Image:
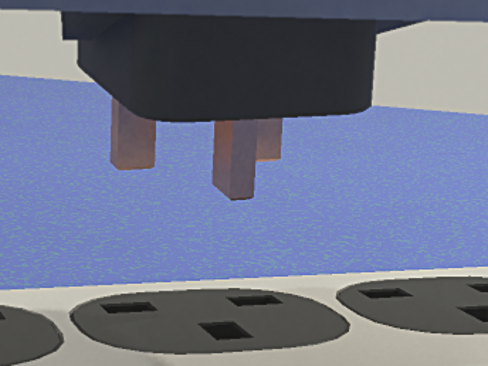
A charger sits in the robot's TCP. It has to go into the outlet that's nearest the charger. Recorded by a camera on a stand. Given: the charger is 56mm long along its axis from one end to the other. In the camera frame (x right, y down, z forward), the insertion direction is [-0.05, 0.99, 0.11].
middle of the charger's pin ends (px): (216, 179)
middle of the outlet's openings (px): (210, 318)
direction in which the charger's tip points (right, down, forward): [-0.07, 0.97, 0.24]
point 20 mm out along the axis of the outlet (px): (215, 196)
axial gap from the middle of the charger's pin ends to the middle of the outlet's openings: 22.8 mm
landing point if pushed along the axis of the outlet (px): (210, 318)
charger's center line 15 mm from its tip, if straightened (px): (220, 86)

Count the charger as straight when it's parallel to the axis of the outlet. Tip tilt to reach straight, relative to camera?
8° toward the camera.

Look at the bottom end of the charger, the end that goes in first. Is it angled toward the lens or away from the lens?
away

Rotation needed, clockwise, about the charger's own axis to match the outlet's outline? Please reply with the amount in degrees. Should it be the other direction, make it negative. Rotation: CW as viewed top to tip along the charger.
2

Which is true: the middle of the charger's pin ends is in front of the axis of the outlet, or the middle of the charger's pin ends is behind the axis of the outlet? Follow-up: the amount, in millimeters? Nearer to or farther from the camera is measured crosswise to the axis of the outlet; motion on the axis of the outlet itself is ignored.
0.1 mm in front
